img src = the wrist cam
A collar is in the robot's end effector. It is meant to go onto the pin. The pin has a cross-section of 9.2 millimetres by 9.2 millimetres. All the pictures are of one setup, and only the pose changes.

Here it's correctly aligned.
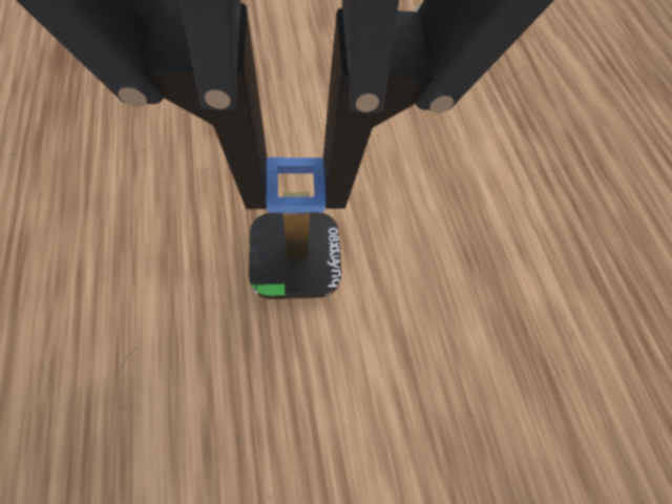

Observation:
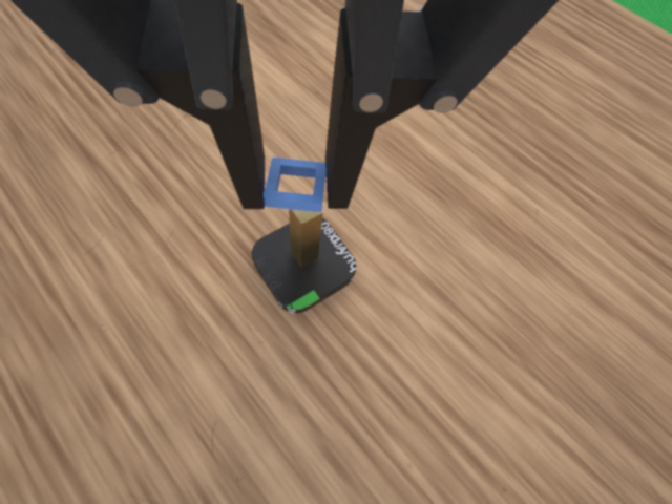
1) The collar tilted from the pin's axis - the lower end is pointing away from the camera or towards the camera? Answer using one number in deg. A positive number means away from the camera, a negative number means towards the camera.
-8
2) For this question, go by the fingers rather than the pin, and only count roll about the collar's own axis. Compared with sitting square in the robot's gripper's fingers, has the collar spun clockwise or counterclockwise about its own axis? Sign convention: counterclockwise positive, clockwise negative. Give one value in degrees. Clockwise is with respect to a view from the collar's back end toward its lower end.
-8
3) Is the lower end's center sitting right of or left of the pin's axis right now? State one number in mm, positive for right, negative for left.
-3
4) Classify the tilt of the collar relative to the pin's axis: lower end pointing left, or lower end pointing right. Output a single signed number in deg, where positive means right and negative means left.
0
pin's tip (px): [305, 209]
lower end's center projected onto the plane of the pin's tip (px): [296, 214]

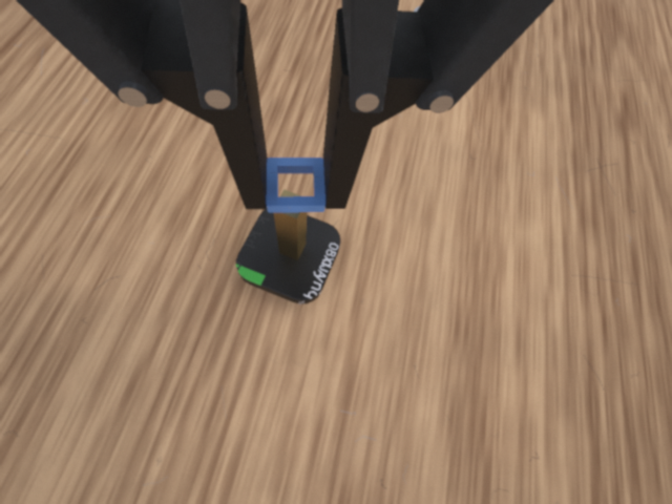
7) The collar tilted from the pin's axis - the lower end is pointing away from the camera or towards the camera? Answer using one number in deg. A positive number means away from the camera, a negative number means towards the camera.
0
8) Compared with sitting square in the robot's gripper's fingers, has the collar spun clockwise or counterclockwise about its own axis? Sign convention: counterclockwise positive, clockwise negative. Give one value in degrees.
0
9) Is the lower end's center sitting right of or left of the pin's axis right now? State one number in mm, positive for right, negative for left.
2
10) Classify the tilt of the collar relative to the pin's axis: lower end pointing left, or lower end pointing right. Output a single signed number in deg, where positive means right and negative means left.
0
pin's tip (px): [290, 203]
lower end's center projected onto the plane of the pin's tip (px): [296, 205]

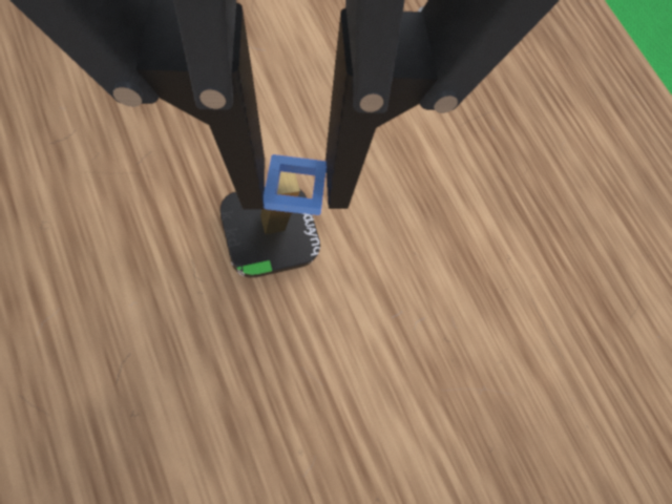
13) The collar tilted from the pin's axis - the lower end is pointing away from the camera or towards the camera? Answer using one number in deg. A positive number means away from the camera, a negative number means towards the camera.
-2
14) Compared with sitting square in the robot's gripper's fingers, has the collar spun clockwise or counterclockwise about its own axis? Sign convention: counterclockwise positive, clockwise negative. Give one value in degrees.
-8
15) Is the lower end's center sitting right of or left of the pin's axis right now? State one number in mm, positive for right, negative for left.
4
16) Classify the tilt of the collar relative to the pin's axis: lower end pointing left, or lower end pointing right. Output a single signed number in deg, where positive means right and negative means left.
11
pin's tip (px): [284, 181]
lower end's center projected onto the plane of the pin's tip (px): [291, 200]

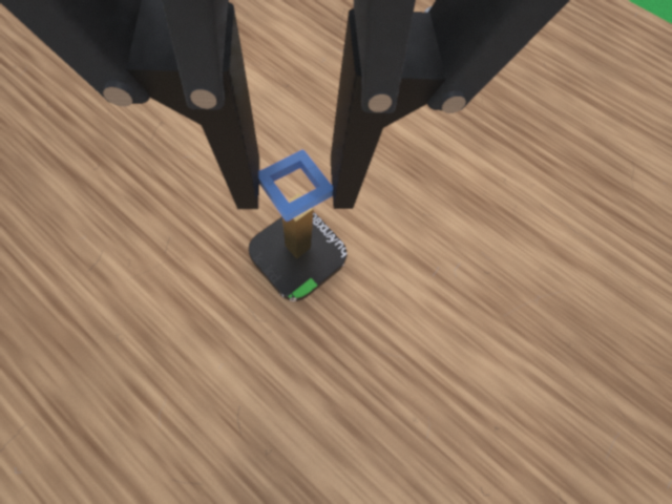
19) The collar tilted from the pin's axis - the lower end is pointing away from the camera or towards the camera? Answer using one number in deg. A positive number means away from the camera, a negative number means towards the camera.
0
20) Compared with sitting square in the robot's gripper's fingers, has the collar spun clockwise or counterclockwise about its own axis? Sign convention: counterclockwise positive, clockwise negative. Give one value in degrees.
32
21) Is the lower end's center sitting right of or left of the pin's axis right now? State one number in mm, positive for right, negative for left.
-1
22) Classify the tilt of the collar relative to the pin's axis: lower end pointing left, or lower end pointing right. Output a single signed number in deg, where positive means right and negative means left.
0
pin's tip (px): [297, 207]
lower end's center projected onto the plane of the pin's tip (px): [296, 224]

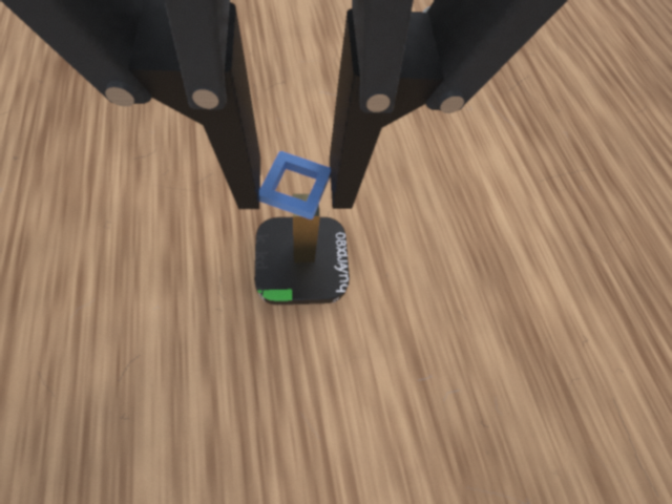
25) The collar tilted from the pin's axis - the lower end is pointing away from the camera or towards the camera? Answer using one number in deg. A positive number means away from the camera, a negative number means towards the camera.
2
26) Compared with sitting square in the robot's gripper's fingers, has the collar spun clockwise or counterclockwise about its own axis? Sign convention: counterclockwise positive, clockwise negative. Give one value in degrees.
-22
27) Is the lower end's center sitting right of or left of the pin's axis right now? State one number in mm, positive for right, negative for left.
-4
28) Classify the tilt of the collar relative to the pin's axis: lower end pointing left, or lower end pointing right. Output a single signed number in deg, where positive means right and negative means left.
0
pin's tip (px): [306, 204]
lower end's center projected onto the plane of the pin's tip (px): [295, 200]

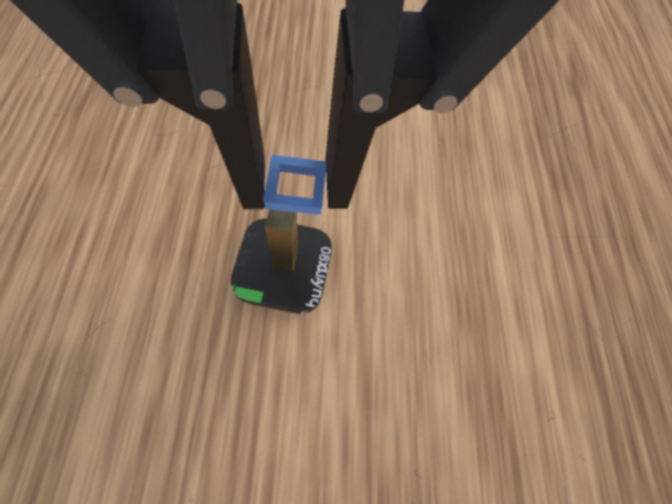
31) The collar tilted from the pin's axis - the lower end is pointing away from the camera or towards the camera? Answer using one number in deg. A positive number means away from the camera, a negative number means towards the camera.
-1
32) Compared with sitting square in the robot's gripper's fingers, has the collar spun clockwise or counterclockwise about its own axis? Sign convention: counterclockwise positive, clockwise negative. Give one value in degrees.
-7
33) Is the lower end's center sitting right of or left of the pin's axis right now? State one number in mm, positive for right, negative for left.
6
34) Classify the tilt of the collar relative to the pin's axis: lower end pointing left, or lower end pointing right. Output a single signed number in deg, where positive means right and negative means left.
-2
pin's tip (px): [281, 217]
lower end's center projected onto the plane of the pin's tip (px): [296, 205]

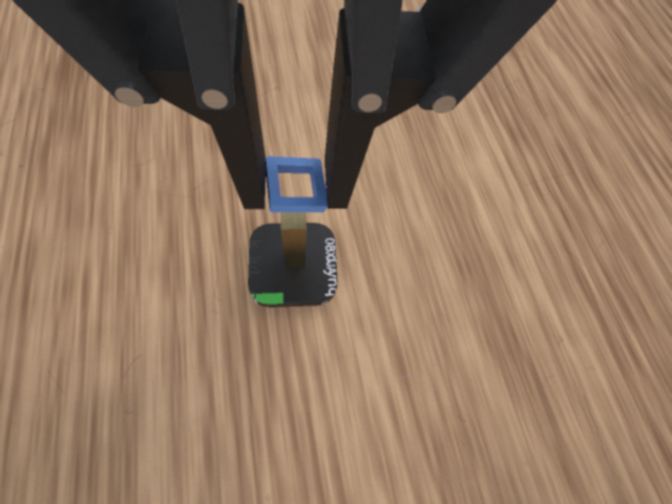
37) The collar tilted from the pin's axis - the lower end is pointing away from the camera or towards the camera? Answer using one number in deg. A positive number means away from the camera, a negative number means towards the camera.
0
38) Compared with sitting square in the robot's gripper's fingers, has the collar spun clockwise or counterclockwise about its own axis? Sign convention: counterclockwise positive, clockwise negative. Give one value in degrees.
6
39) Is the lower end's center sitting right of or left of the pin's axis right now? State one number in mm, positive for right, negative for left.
1
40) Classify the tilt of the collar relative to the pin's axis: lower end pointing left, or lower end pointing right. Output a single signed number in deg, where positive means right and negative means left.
-11
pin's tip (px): [293, 217]
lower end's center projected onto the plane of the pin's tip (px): [295, 213]
